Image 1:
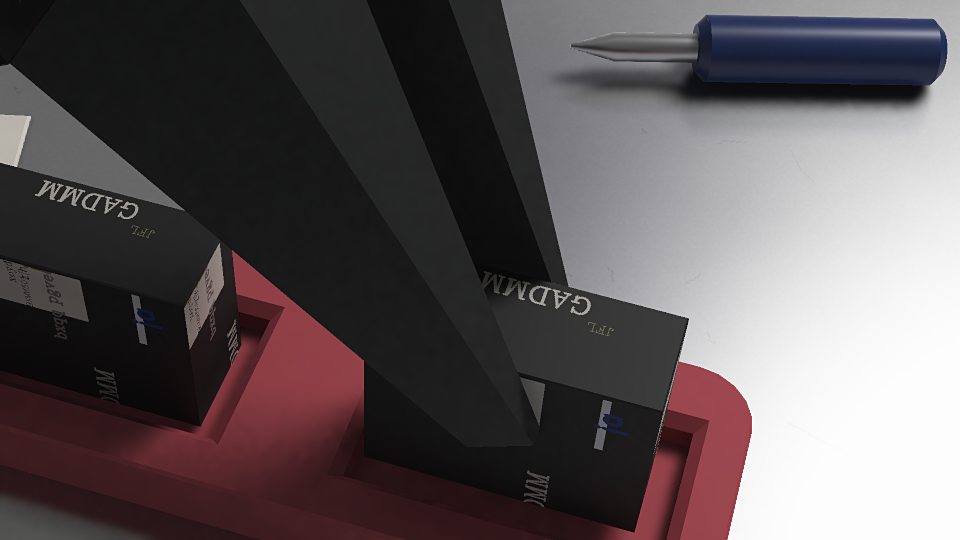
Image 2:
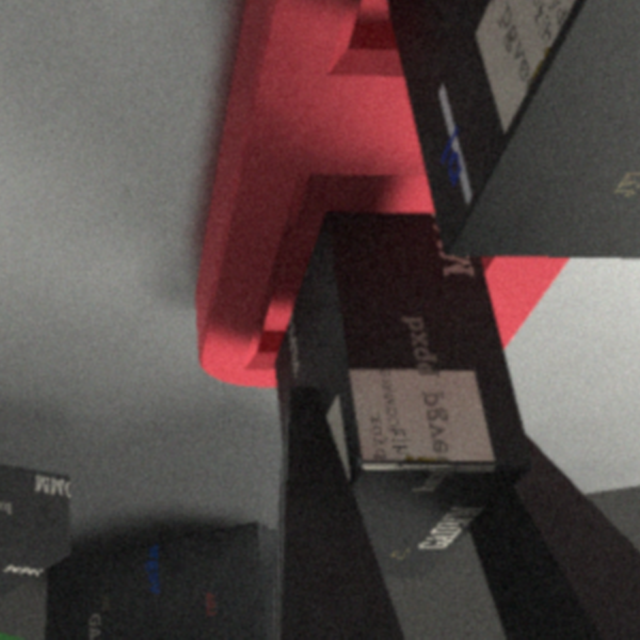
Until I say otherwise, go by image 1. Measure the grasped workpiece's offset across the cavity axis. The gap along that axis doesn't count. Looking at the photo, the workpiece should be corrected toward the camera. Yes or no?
No
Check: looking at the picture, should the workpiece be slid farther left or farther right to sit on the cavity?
Farther right
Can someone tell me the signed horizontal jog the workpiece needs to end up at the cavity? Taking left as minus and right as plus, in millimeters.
+1.4 mm
